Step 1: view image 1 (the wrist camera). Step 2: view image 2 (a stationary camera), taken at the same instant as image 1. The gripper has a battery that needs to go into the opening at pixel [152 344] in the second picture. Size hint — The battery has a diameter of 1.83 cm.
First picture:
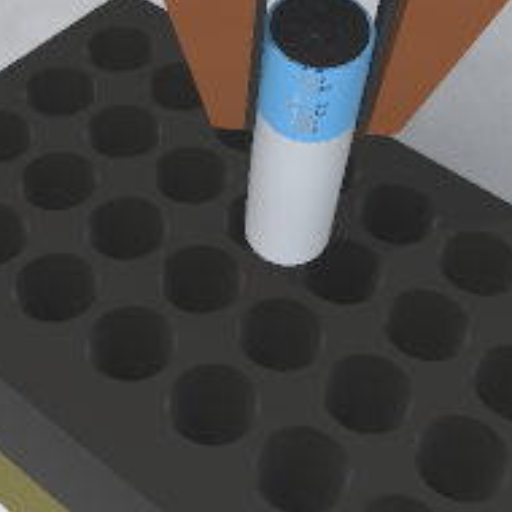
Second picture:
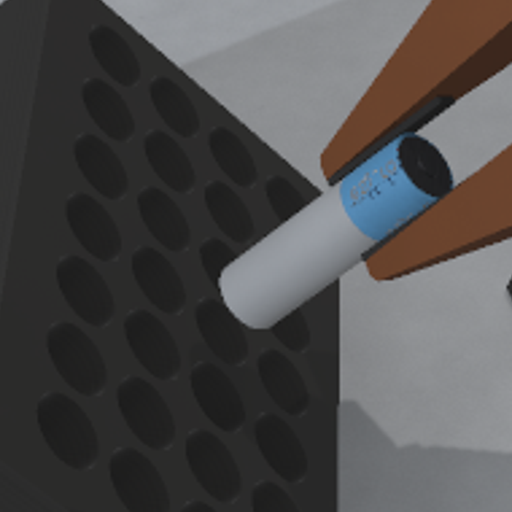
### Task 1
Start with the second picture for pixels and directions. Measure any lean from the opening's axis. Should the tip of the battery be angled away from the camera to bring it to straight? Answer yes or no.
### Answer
no

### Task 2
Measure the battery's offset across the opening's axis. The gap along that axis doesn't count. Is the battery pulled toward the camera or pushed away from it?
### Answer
pushed

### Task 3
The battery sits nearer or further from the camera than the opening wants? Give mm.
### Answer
Further, 9.7 mm.

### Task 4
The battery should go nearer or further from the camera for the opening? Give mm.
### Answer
Nearer, 9.7 mm.
